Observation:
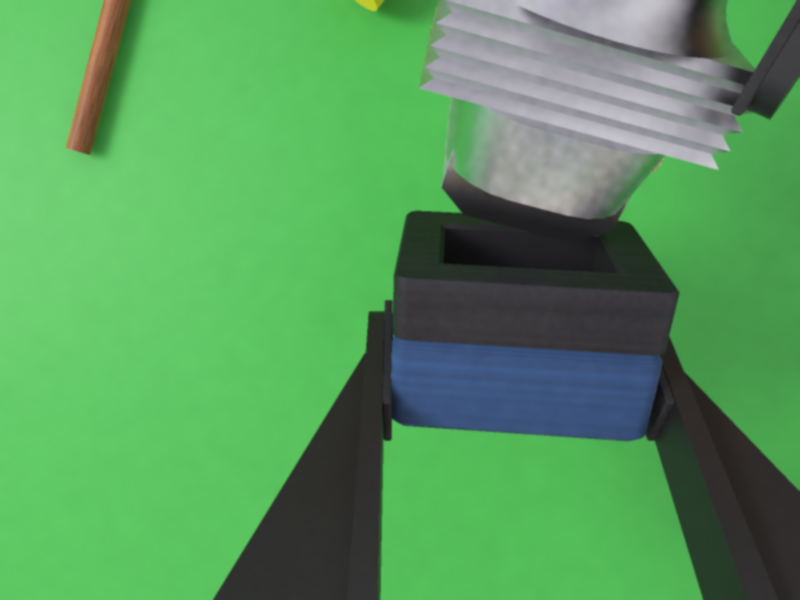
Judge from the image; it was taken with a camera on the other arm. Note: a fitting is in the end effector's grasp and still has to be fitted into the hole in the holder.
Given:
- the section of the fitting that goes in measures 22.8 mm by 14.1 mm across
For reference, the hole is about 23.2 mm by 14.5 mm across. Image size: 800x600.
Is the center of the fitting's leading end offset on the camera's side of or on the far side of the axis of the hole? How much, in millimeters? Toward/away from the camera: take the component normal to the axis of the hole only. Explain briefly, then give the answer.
Tip at (513, 210), hole at (526, 246)
Gap along the axis ≈ 4.7 mm
Pushed straight in, it lands at (509, 241)
Its miss has a component of 3.0 px away from the camera
Scale that way ≈ 2.53 px/mm
Offset = 3.0 / 2.53 = 1.2 mm
=> Far side, 1.2 mm
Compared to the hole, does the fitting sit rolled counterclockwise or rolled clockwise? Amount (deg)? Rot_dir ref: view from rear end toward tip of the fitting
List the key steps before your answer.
Across its tip, its midline runs from (464, 197) to (561, 223)
Matched to the hole, that would run from (464, 197) to (561, 223)
So it's rolled about 0°
=> 0°
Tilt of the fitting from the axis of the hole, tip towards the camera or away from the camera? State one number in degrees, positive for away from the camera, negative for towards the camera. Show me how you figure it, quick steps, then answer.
If it were straight, the fitting would be seen about 72° from end-on
It's seen about 61° from end-on
Its rear end leans 72 - 61 = 11° towards the camera, so its tip points away from the camera
=> 11
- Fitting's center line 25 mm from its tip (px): (586, 34)
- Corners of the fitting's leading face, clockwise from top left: (464, 181), (559, 206), (564, 241), (463, 214)
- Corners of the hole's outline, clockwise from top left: (445, 224), (599, 232), (620, 271), (443, 261)
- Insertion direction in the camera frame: [-0.03, 0.89, 0.45]
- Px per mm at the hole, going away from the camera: 2.6
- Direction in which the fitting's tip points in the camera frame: [-0.23, 0.73, 0.64]
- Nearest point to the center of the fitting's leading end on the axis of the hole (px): (530, 214)
